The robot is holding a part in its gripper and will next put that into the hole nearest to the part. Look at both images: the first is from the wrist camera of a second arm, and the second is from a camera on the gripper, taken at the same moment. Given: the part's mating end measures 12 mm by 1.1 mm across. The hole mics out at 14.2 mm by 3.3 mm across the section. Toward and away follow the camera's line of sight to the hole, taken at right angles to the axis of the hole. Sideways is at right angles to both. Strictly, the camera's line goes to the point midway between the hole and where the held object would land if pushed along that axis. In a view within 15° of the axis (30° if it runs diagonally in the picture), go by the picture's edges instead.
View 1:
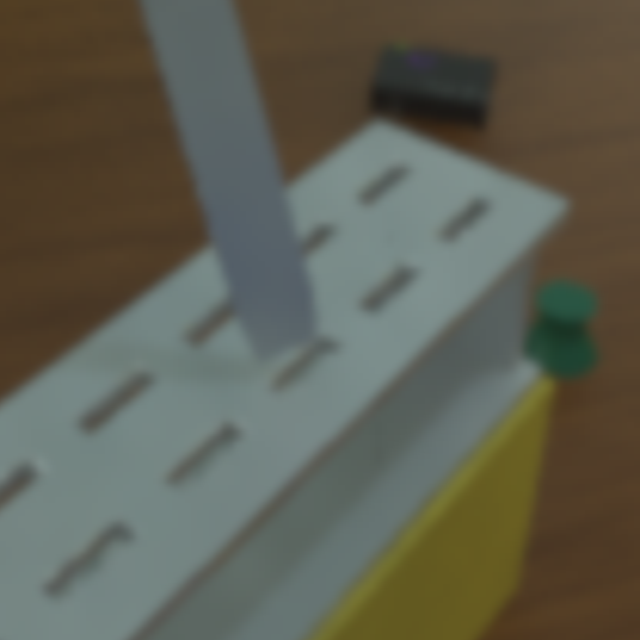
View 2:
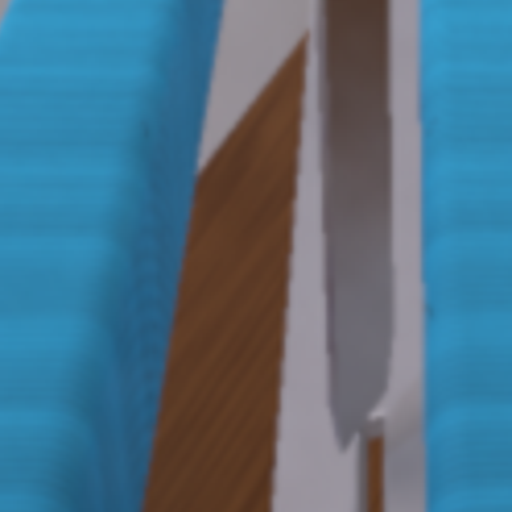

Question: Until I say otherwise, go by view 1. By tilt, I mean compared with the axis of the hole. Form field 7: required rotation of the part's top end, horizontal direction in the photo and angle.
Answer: Right, 18°
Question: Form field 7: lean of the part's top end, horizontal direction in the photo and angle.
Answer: Left, 18°
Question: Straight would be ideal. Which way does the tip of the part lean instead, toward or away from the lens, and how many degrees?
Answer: Toward the lens, 11°
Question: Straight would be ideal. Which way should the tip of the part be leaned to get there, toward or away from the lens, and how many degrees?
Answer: Away from the lens, 11°
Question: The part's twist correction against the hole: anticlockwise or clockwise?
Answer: The twist correction is anticlockwise.
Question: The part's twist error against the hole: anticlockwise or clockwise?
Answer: The twist error is clockwise.
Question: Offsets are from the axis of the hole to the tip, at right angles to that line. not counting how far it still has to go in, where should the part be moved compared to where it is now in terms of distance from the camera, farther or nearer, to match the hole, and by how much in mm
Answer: farther, 2.2 mm
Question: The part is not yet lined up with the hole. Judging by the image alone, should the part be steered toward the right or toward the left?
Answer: Toward the right
